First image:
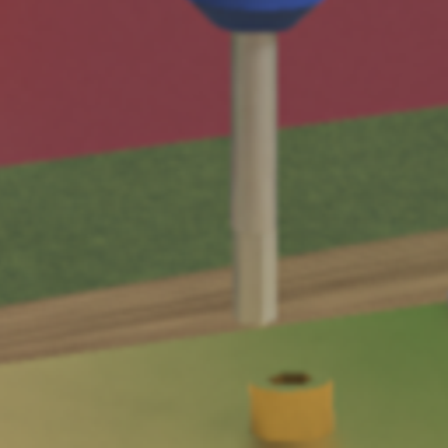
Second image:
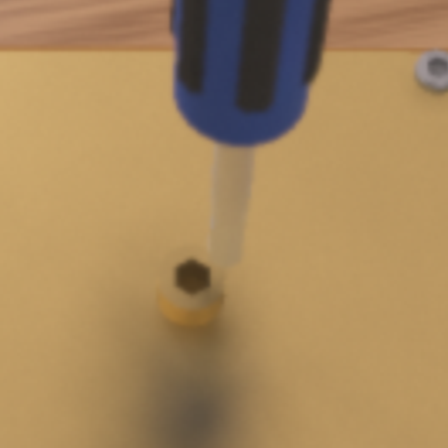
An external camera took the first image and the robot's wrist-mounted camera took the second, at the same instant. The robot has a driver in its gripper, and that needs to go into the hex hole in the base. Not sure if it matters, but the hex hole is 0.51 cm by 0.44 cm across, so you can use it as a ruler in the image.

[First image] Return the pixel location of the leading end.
x=254, y=320

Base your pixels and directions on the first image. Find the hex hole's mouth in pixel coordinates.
x=290, y=379

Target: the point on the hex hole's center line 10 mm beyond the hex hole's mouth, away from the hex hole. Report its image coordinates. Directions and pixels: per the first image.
x=286, y=285

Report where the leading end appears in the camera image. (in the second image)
x=224, y=253

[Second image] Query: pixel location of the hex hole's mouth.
x=192, y=276

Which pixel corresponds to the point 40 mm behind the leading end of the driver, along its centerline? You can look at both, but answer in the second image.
x=244, y=52

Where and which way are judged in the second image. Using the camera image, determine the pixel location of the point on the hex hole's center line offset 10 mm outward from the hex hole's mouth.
x=195, y=243

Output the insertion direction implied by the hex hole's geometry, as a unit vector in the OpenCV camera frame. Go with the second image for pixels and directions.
[-0.01, 0.49, 0.87]

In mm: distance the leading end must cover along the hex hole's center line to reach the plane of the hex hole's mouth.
6.9 mm

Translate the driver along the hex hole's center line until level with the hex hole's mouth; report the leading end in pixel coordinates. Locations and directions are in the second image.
x=221, y=276

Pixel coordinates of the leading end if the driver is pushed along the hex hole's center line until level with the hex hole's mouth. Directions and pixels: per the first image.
x=257, y=384

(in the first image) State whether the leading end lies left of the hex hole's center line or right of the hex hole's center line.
left

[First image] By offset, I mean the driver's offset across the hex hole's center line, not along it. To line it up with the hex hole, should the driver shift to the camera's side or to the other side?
the other side

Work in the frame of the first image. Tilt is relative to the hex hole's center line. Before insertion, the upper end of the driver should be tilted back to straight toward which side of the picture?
Left

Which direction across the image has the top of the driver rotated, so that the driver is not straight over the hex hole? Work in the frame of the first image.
Right

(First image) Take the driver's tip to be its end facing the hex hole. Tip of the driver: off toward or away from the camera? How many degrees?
Away, 5°

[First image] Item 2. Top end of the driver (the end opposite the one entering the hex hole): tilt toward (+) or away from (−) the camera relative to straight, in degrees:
5°
